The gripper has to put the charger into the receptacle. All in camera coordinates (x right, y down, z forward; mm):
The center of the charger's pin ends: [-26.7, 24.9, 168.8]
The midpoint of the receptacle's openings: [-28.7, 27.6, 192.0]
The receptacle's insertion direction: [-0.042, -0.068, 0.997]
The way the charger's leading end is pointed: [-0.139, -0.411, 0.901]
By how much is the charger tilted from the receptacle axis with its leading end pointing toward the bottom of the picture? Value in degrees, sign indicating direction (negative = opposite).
-20
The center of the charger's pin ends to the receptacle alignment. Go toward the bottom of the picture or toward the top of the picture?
Down
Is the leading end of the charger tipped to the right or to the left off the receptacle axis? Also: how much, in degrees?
6° left
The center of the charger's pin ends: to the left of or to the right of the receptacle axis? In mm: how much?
1.0 mm right
